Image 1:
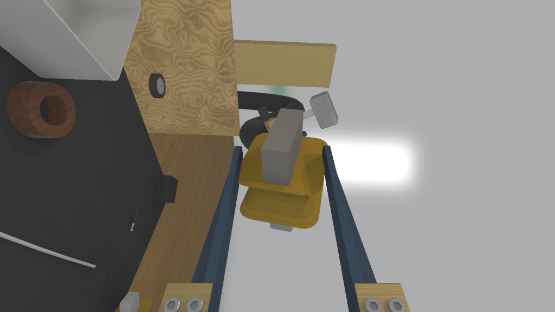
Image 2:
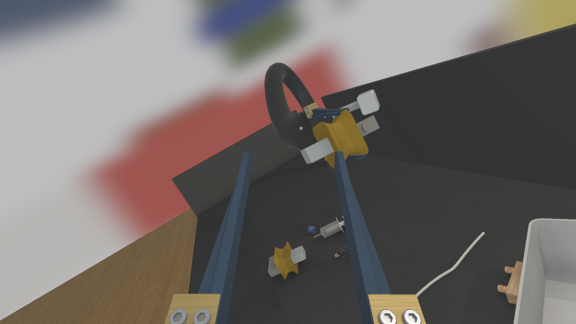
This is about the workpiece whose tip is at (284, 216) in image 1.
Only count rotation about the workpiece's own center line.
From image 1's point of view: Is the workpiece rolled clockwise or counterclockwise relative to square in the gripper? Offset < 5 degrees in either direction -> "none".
Clockwise
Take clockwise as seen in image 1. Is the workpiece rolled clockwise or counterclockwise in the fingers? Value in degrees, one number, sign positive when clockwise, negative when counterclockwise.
13
